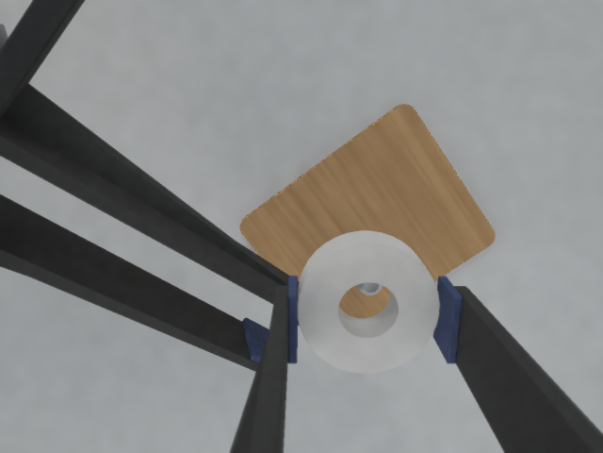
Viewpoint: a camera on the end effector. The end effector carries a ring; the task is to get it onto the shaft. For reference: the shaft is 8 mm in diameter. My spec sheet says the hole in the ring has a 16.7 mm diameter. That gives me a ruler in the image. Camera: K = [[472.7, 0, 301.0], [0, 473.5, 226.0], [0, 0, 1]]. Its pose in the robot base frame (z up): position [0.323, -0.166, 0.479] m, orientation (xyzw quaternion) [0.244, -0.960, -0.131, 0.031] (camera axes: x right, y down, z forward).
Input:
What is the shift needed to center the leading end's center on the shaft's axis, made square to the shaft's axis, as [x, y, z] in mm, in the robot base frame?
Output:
[-2.7, -1.7, 0.0]

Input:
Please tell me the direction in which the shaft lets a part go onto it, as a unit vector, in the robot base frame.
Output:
[0.00, 0.00, -1.00]

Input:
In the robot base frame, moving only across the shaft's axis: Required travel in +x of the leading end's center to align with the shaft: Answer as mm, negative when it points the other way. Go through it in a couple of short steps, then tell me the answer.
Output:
Move right ≈ 3.1 mm, along [-0.68, -0.74, 0.00]
Move away from the camera ≈ 0.8 mm, along [-0.74, 0.68, 0.00]
x: 3.1 × -0.68 + 0.8 × -0.74 = -2.7 mm
Final answer: -2.7
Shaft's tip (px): (371, 285)
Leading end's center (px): (363, 293)
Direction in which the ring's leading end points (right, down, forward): [0.01, -0.26, 0.97]
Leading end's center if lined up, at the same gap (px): (373, 292)
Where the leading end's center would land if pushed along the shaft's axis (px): (360, 286)
